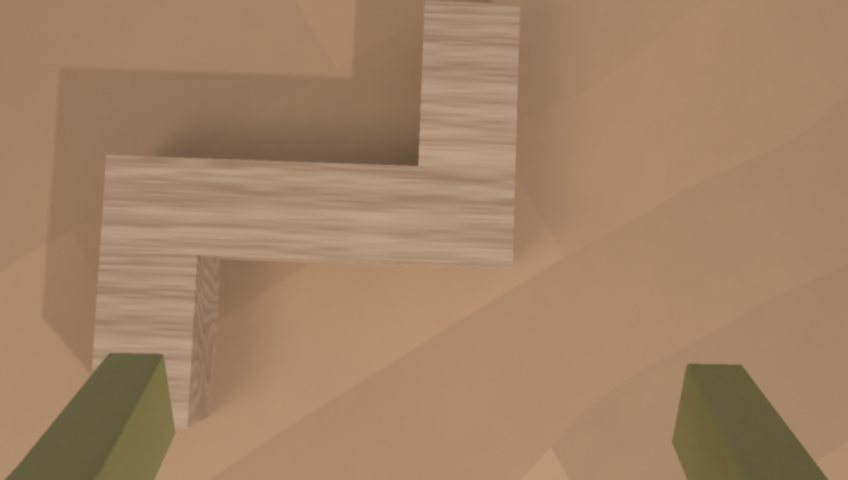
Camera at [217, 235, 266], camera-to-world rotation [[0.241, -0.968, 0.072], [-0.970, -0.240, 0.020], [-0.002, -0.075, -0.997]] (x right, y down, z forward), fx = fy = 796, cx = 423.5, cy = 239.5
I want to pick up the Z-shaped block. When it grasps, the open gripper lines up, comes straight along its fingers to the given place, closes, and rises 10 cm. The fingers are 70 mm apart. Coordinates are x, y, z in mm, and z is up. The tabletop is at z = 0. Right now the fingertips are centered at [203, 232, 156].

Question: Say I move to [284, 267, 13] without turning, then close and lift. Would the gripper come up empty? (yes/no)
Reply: yes

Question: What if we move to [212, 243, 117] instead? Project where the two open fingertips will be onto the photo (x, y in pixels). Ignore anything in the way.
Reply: [190, 313] and [565, 320]

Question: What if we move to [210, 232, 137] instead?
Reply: [216, 343] and [651, 351]
